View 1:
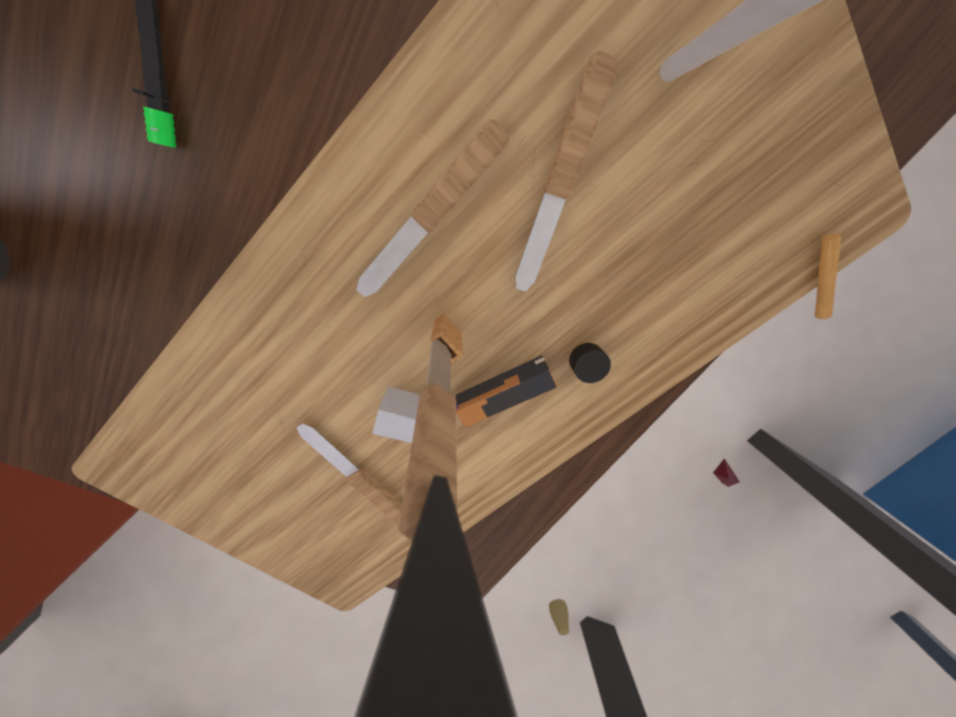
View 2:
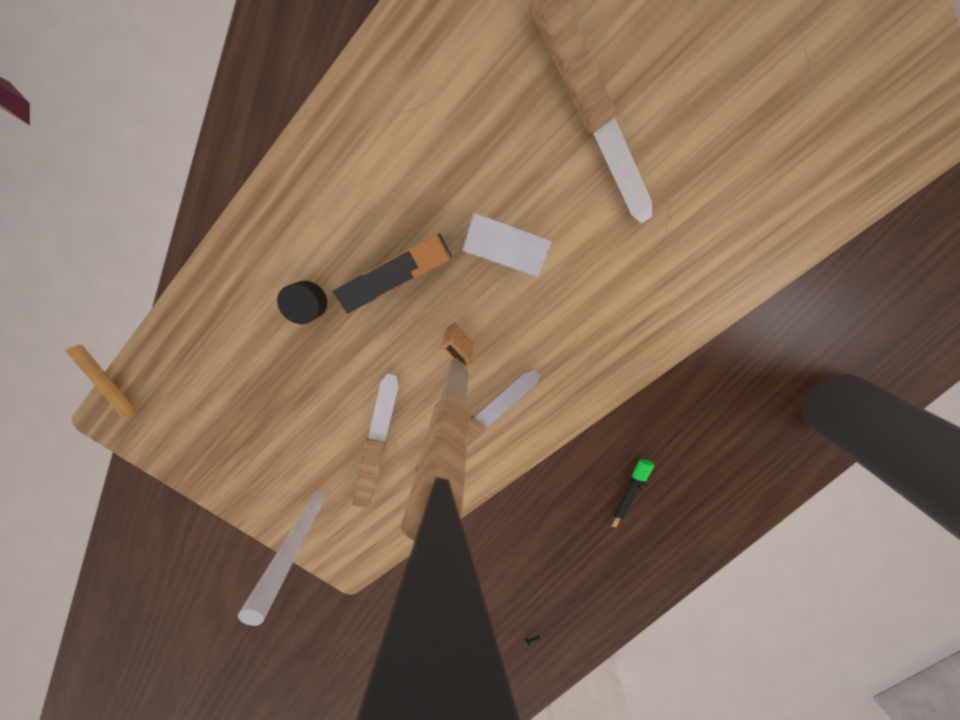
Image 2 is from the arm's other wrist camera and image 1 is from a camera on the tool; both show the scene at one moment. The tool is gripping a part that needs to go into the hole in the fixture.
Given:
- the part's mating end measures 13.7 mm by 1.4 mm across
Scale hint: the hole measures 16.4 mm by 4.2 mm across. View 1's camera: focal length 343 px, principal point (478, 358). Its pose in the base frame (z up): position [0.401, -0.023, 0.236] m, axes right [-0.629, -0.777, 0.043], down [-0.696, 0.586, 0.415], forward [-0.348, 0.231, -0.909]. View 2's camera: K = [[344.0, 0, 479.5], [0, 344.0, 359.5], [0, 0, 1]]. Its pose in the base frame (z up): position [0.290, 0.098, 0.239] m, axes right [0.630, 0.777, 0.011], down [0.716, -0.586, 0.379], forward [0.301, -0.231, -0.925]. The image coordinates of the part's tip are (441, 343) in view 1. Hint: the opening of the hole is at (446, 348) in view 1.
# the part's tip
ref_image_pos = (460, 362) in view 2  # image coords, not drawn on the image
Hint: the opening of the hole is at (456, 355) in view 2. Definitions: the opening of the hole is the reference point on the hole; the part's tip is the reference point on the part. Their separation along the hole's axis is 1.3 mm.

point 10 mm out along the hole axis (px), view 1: (445, 354)
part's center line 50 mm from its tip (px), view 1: (438, 384)
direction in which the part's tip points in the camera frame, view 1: [-0.07, -0.44, 0.90]
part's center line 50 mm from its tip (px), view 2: (454, 399)
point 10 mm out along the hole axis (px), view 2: (455, 362)
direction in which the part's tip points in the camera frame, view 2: [0.01, -0.35, 0.93]
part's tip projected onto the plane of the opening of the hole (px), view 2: (460, 361)
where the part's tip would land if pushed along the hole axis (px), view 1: (442, 342)

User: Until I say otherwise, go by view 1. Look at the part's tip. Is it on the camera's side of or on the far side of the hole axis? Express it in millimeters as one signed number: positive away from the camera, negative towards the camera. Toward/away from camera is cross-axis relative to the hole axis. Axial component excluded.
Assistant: -3.3

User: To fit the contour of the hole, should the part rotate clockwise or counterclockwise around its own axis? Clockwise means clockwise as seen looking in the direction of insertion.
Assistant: clockwise

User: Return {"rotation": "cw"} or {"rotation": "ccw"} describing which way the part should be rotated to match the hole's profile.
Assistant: {"rotation": "cw"}

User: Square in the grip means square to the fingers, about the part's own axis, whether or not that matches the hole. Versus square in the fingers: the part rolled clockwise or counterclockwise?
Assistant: clockwise

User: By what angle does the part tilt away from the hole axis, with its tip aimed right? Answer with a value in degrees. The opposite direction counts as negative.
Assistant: -1

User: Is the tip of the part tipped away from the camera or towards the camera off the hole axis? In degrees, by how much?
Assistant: towards, 1°

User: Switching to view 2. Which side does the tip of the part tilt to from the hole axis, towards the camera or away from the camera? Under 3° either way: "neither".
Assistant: neither
